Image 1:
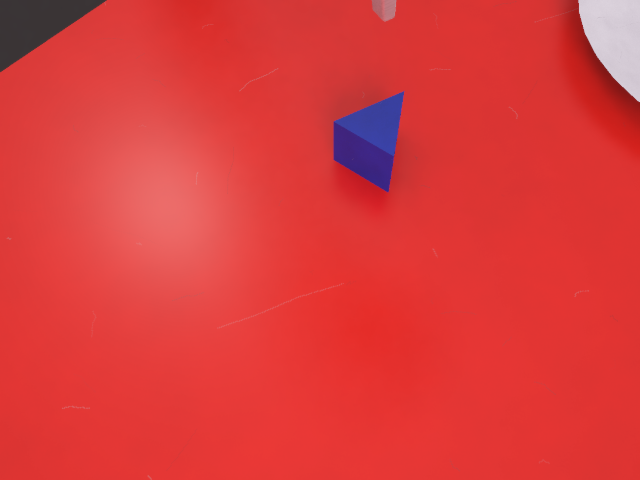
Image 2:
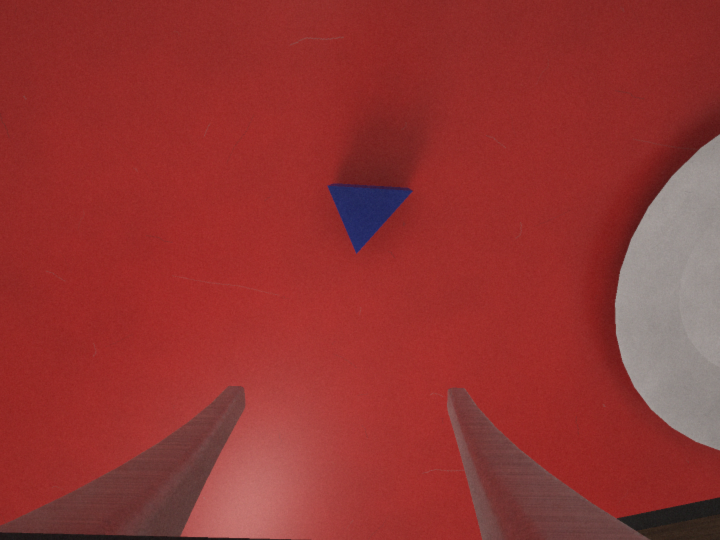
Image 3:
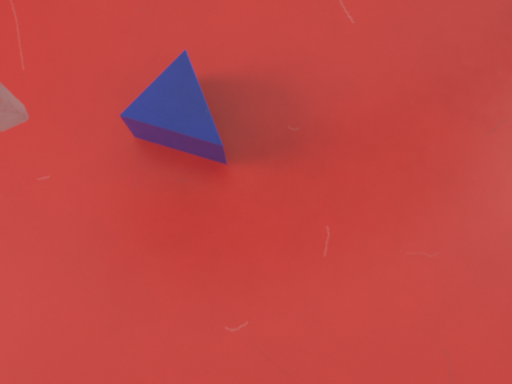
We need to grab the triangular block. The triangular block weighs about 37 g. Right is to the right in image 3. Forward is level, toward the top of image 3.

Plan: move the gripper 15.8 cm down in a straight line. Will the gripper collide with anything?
No
